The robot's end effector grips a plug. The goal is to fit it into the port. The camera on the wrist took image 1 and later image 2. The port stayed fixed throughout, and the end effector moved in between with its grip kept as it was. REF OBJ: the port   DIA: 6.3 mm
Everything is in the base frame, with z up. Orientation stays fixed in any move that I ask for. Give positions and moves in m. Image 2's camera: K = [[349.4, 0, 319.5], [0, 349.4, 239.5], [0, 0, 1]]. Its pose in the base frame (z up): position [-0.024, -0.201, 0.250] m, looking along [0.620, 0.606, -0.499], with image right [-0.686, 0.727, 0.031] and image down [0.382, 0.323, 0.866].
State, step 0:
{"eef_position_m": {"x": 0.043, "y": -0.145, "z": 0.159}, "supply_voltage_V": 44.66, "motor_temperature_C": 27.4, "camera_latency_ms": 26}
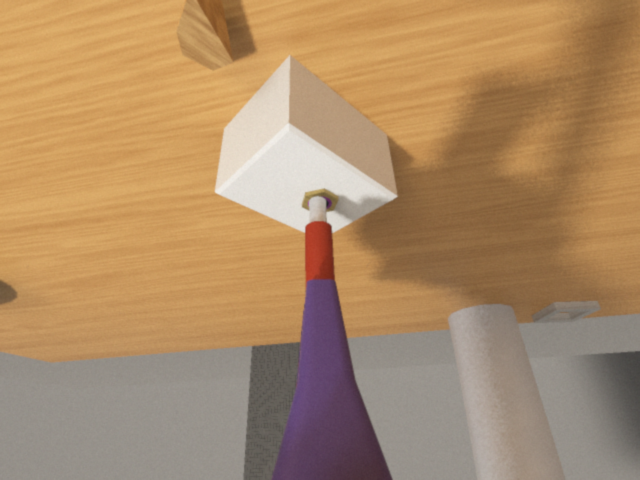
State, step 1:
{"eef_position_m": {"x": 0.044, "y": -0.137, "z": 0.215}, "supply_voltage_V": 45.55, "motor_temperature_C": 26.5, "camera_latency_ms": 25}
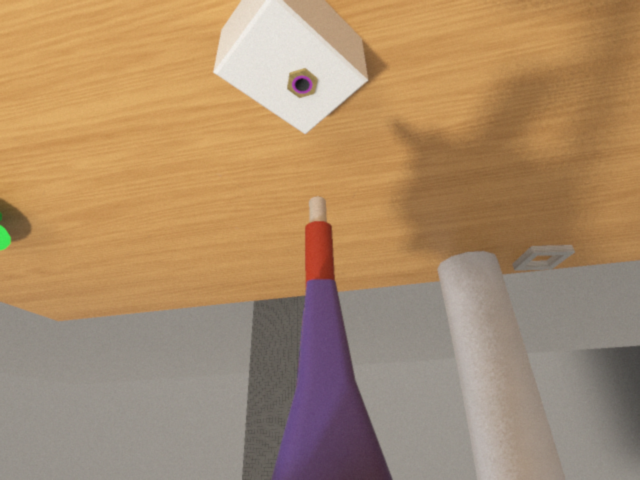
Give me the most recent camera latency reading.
25 ms
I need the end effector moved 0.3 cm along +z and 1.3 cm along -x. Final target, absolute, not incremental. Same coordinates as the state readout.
{"x": 0.031, "y": -0.137, "z": 0.218}
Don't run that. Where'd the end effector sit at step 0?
{"x": 0.043, "y": -0.145, "z": 0.159}
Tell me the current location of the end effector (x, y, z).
{"x": 0.044, "y": -0.137, "z": 0.215}
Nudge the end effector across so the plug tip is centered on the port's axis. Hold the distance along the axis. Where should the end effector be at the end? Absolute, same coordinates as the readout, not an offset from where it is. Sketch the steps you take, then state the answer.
Now at {"x": 0.044, "y": -0.137, "z": 0.215}
Move by {"x": 0.003, "y": -0.004, "z": 0.000}
x: 0.044 + 0.003 = 0.047
y: -0.137 - 0.004 = -0.141
z: 0.215 + 0.000 = 0.215
=> {"x": 0.047, "y": -0.141, "z": 0.215}
